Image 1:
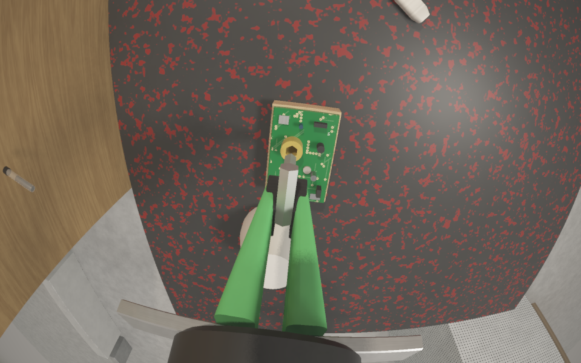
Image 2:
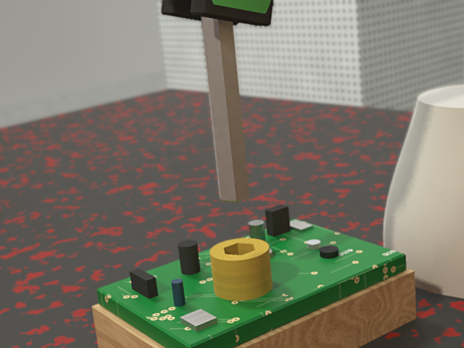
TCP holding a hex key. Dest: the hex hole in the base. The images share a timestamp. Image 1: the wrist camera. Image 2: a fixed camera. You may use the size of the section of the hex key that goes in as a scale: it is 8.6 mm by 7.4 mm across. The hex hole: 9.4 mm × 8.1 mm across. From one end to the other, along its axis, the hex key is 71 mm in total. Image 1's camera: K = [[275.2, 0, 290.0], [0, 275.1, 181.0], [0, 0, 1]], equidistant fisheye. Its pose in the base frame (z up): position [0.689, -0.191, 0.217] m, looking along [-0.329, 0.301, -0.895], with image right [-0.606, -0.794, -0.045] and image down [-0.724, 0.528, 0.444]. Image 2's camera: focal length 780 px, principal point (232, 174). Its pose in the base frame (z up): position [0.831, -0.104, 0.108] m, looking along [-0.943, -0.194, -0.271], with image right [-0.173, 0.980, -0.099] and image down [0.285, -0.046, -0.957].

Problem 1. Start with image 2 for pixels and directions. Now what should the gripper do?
It's lined up and straight, so guide it straight in.
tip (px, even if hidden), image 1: (290, 159)
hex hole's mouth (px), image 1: (291, 151)
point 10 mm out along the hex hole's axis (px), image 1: (290, 156)
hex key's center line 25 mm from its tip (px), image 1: (288, 174)
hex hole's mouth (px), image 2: (239, 249)
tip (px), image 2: (234, 198)
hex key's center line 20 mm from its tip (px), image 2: (227, 123)
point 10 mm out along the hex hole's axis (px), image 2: (235, 213)
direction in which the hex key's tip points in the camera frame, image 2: [0.10, 0.96, 0.27]
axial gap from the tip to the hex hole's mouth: 14.3 mm
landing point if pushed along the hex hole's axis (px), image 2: (239, 249)
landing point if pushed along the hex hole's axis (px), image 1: (291, 151)
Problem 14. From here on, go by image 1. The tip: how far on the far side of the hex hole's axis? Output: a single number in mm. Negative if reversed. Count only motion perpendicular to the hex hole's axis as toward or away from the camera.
0.1
